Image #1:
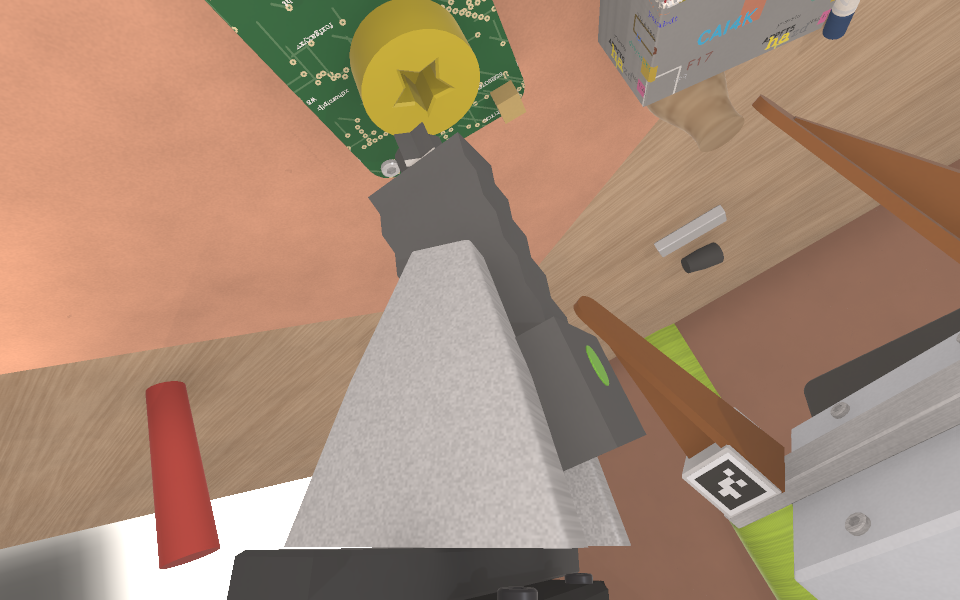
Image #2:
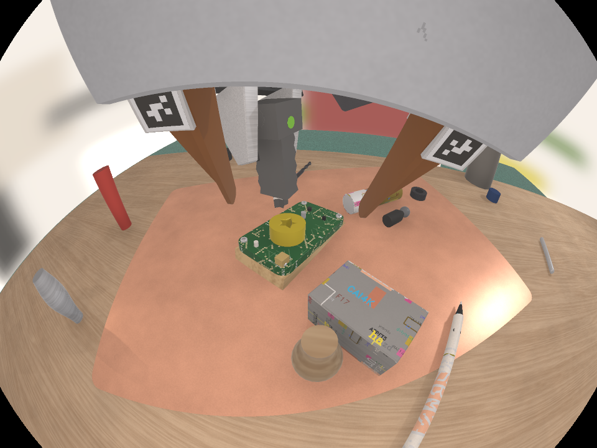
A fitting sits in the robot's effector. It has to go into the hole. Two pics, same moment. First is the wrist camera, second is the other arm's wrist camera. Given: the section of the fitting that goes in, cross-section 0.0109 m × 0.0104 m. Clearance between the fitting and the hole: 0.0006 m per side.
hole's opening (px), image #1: (422, 89)
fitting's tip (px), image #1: (414, 140)
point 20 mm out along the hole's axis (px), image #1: (449, 147)
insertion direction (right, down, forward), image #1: [-0.34, -0.82, 0.46]
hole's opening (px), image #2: (287, 222)
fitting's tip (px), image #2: (280, 204)
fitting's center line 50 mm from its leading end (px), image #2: (273, 139)
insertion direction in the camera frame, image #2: [-0.03, 0.84, 0.55]
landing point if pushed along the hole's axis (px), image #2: (281, 219)
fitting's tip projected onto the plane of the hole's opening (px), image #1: (398, 103)

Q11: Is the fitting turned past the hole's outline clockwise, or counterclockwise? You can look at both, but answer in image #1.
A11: counterclockwise

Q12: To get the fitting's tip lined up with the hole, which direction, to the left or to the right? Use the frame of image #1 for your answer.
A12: right

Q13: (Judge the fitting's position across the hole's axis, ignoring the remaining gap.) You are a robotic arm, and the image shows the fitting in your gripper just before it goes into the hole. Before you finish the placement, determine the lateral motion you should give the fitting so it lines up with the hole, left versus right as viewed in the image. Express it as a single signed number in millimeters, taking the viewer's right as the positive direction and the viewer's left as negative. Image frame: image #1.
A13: +6.4 mm

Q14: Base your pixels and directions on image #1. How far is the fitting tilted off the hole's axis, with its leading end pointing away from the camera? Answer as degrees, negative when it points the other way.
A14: -7

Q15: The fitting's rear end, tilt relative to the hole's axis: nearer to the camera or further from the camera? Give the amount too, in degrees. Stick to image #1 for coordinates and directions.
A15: further, 7°

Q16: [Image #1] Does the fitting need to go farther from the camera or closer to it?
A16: Closer to the camera, by 1.1 mm.

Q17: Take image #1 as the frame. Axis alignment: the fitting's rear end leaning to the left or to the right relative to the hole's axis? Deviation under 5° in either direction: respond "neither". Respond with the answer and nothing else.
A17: neither

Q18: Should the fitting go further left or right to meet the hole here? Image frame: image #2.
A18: right

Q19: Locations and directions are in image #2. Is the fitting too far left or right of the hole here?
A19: left
